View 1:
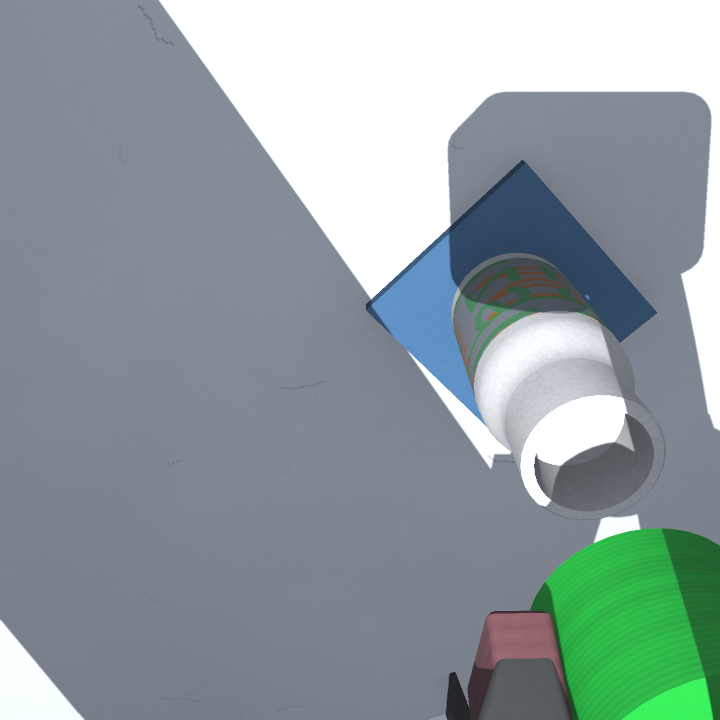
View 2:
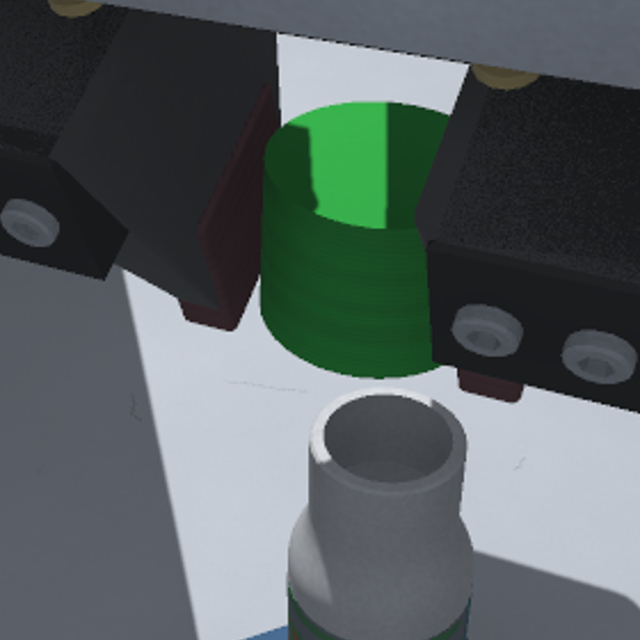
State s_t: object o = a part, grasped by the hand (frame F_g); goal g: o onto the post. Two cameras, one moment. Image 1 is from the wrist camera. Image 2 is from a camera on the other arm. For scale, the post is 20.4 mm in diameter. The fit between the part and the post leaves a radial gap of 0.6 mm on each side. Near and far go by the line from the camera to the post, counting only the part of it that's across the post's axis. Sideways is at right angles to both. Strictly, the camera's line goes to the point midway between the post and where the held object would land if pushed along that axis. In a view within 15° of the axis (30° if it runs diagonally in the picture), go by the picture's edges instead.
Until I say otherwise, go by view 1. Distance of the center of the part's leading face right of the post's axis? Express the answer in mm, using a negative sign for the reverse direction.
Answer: -4.1

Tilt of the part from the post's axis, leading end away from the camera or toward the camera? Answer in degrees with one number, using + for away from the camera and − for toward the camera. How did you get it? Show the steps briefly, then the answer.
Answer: If it were straight, the part would be seen about 46° from end-on
It's seen about 48° from end-on
Its back end leans 48 - 46 = 2° away from the camera, so its leading end points toward the camera
Answer: -2

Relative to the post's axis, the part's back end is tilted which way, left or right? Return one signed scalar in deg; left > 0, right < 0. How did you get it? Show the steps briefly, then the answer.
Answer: Leading end at (635, 617)
10 mm back along its center line: (673, 687)
If it were straight, that would be at (668, 687)
The difference has a component of 4.0 px right
At about 10.05 px/mm, that's 4.0 / 10.05 = 0.4 mm
Its back end leans asin(0.4 / 10) = 2° that way, so its leading end points left
Answer: -2

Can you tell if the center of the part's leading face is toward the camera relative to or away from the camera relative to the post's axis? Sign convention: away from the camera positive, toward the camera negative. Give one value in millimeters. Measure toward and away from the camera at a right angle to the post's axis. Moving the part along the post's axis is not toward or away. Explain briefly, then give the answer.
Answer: View 1: leading end at (635, 617), post at (593, 461)
View 2: leading end at (368, 307), post at (387, 436)
Let g be the gap along the axis, d the offset away from view 1's camera, and s the offset to the right in view 1
s ≈ -4.1 mm
In view 1 it looks 17.5 mm out along the axis: 0.58 g + 0.82 d + 0.03 s = 17.5
In view 2 it looks 14.6 mm out along the axis: 0.73 g - 0.66 d + 0.16 s = 14.6
Solving: g = 24.6 mm, d = 4.1 mm
Answer: +4.1
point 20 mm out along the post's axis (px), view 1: (642, 551)
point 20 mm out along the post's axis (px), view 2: (395, 314)
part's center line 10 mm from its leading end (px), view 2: (376, 236)
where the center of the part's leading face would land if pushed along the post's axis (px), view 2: (362, 461)
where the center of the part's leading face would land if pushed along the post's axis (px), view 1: (577, 495)

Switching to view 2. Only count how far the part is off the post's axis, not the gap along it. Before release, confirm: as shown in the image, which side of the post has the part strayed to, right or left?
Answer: Left

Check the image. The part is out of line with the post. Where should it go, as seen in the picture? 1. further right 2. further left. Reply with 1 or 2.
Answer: 1
